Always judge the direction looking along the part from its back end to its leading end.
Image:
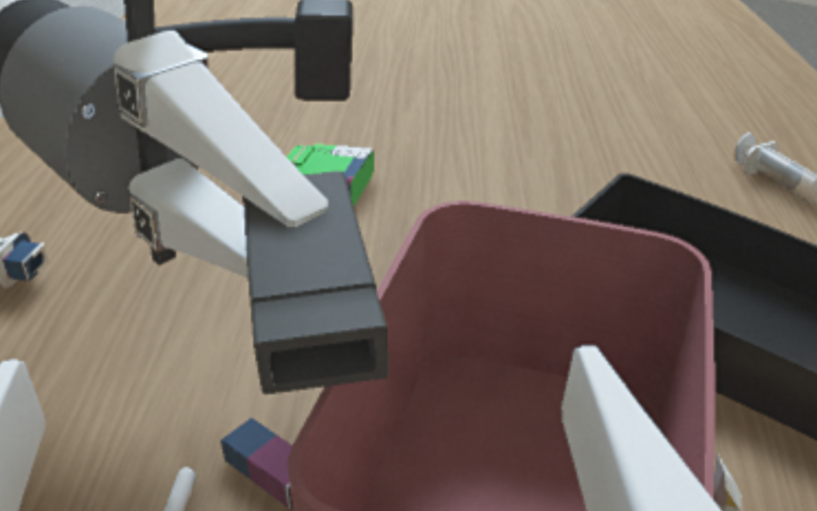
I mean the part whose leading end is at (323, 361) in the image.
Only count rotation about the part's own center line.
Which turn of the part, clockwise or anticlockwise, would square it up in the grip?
anticlockwise

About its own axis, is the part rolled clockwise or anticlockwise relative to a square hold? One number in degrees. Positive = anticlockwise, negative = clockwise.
-6
